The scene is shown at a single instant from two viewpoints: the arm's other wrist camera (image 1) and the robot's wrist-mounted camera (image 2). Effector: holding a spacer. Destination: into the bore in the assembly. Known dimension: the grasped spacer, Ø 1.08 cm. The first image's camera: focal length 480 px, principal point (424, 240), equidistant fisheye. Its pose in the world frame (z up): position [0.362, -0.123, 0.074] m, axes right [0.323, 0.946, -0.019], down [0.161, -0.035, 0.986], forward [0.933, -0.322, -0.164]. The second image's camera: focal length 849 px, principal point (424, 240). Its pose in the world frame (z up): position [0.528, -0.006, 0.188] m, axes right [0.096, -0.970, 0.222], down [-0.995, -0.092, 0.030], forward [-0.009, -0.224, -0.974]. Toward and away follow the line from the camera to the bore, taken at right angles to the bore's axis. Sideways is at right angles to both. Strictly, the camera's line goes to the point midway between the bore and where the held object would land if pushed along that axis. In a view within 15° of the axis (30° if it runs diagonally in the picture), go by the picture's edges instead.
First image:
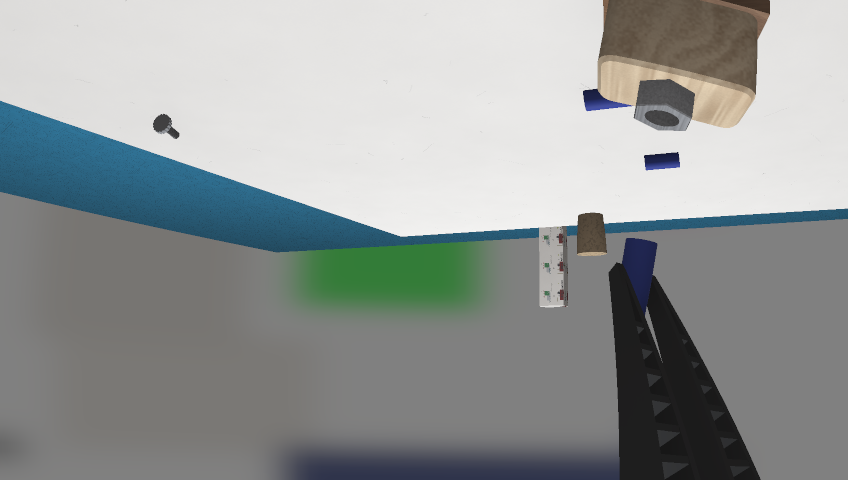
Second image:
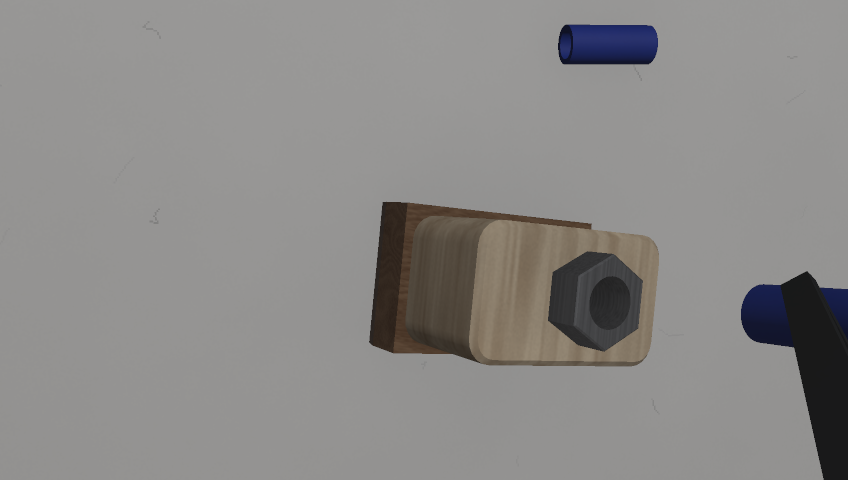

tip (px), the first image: (641, 241)
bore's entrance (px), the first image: (661, 118)
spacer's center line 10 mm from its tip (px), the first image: (636, 271)
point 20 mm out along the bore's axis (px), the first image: (652, 172)
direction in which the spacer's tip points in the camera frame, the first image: [0.20, -0.98, 0.05]
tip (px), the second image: (762, 313)
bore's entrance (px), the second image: (610, 303)
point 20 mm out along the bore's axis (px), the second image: (675, 314)
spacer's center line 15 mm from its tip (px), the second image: (832, 320)
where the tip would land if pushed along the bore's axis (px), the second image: (606, 289)
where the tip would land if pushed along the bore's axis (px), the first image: (664, 123)
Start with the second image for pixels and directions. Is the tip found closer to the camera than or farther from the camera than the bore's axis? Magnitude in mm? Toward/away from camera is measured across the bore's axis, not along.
closer, 1.7 mm
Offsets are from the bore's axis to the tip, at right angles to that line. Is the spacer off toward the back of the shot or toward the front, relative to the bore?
Toward the front
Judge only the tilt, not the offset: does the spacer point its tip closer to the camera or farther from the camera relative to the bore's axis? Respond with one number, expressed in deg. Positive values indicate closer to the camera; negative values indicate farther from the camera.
-4.8
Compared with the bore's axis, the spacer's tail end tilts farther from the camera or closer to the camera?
closer
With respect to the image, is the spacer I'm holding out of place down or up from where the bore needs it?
up
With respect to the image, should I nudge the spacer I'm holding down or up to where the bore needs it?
down
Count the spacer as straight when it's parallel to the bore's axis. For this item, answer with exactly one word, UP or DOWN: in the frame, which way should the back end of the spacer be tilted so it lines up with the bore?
DOWN
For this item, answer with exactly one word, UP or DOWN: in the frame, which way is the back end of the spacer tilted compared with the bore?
UP
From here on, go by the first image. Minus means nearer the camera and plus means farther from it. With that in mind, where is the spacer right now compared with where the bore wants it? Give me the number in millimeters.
+3.2 mm
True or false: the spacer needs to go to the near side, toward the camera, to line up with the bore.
True
